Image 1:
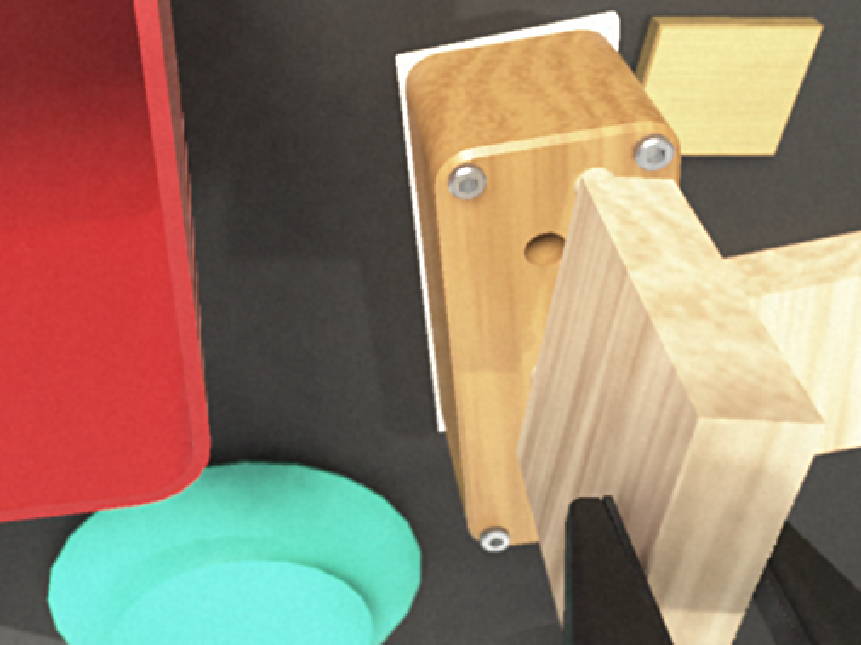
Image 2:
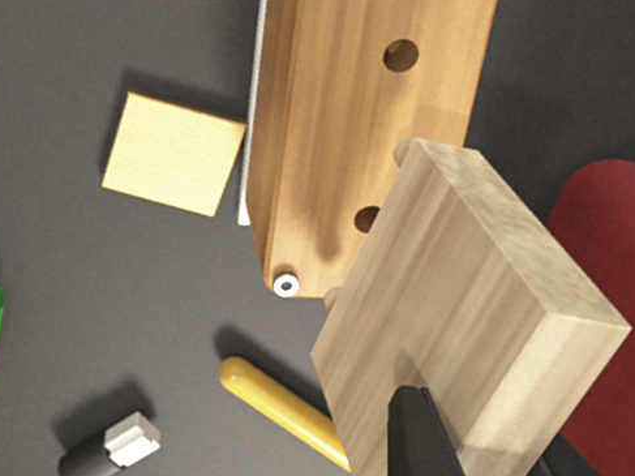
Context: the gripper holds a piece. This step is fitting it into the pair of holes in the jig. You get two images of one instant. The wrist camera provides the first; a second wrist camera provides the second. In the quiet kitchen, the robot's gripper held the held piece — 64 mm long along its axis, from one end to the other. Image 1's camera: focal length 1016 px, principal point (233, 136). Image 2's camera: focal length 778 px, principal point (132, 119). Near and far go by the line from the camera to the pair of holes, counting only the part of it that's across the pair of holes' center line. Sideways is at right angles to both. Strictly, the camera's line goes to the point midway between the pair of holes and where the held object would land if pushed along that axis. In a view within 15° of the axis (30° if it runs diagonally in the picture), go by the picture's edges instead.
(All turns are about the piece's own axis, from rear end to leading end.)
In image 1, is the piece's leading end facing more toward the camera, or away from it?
away
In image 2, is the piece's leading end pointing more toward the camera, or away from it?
away
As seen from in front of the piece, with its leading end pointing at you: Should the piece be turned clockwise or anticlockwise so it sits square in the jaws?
clockwise
